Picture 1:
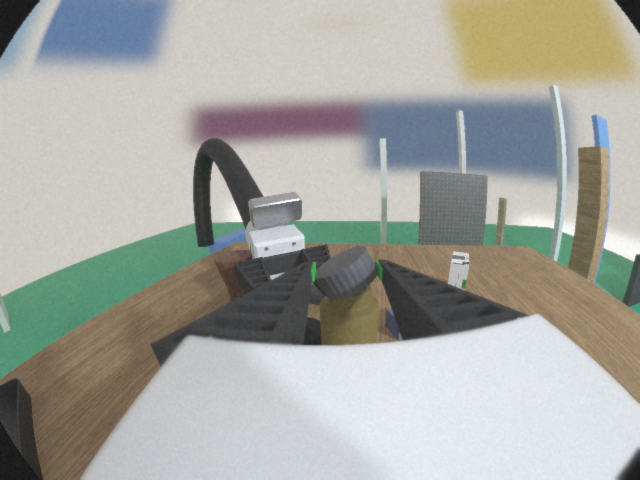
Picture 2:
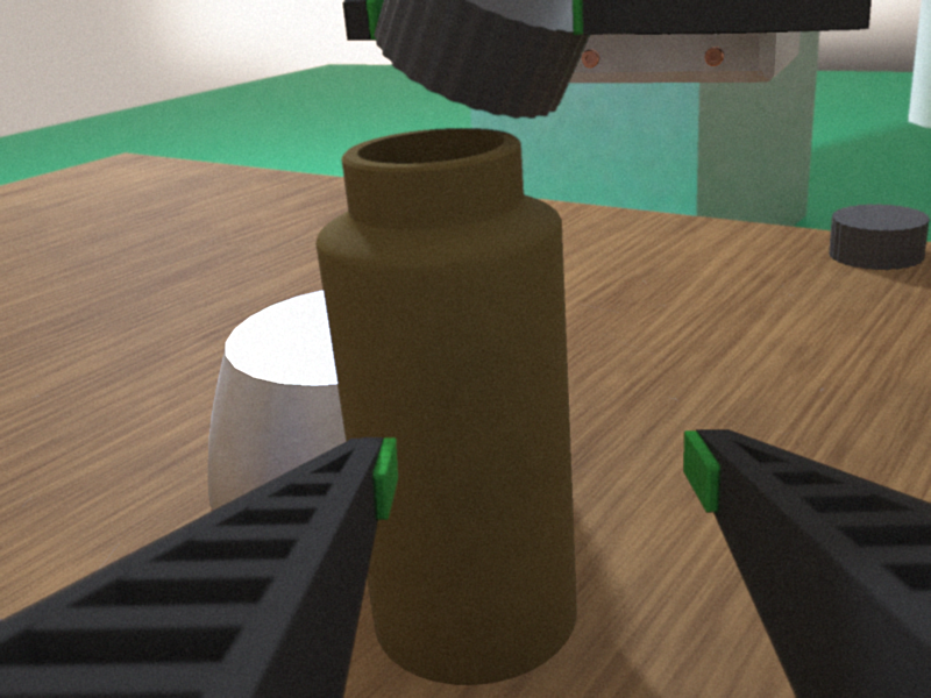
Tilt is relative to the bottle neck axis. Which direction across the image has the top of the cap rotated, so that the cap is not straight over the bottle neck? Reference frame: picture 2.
Right
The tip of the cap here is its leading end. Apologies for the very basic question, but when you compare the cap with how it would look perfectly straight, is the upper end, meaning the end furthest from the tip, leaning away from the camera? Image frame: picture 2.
No
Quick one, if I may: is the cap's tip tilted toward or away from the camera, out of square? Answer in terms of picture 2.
Away
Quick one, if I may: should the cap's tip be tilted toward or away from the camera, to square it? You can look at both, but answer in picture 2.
Toward
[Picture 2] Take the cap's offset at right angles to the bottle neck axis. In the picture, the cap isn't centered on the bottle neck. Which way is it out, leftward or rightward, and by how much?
Rightward, 7.8 mm
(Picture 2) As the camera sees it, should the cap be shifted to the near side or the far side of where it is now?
the near side
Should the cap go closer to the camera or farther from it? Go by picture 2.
Closer
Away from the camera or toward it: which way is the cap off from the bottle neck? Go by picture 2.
away
